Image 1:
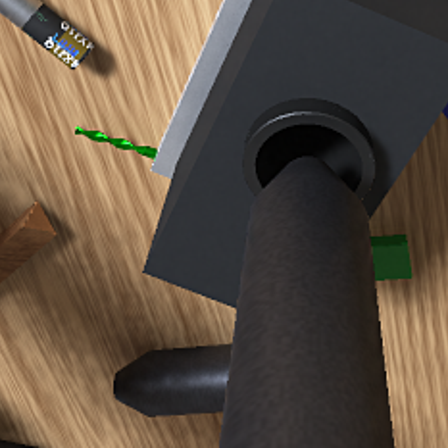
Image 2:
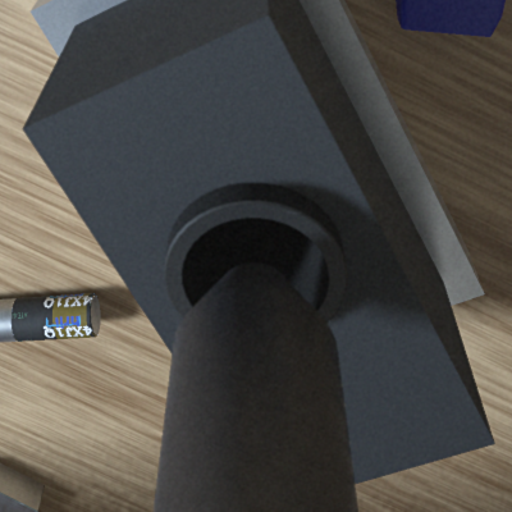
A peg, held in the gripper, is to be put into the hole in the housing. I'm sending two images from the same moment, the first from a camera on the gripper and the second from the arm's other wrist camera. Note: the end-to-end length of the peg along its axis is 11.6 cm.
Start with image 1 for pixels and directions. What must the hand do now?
It's lined up and straight, so push it straight in.
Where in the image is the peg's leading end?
(308, 177)
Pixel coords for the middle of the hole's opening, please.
(308, 168)
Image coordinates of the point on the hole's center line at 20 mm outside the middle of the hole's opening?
(308, 218)
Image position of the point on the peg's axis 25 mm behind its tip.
(307, 243)
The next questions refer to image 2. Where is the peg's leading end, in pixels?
(254, 290)
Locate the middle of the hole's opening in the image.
(254, 279)
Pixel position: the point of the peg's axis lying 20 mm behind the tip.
(254, 361)
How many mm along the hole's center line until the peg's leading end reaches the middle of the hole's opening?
4 mm
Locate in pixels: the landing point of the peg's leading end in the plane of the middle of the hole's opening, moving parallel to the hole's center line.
(254, 279)
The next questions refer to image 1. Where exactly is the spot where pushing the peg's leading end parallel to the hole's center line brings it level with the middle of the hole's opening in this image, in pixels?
(308, 168)
